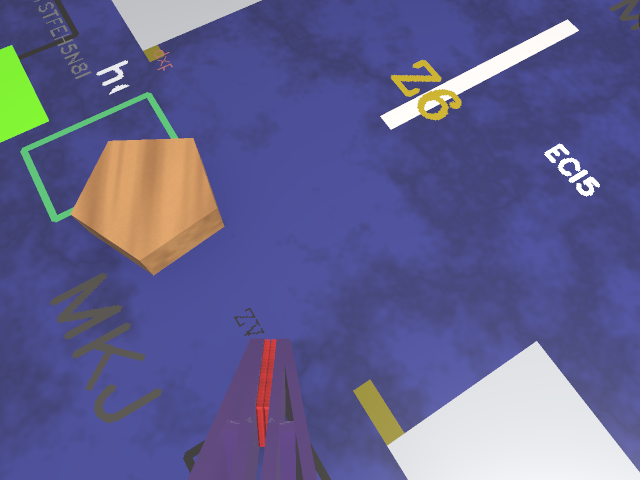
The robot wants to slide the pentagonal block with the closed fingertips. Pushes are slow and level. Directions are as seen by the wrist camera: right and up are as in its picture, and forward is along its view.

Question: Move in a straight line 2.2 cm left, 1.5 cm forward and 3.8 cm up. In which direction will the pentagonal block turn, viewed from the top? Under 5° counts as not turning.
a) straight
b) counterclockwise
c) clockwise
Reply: b

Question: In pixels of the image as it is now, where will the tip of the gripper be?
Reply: (200, 213)

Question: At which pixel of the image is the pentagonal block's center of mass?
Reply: (152, 200)
